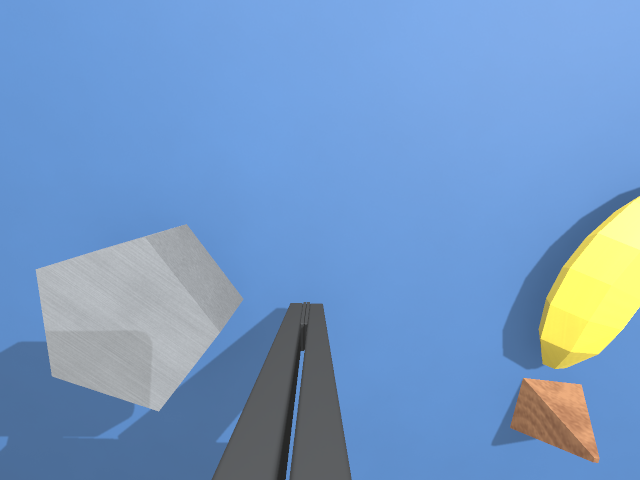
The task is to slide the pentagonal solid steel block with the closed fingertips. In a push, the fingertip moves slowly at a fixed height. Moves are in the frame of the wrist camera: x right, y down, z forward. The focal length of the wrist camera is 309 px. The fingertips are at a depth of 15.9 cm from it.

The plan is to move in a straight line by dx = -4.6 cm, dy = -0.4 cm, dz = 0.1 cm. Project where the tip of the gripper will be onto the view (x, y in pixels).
(217, 307)

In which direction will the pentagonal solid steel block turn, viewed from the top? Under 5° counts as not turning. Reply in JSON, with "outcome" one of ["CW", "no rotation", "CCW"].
{"outcome": "no rotation"}

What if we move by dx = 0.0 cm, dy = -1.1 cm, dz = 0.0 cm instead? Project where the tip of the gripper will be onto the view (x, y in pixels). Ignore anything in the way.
(306, 293)

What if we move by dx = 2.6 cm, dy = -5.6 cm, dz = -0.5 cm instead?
(358, 204)

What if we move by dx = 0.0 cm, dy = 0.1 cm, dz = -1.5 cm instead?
(305, 324)

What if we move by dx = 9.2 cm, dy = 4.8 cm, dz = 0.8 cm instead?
(477, 400)
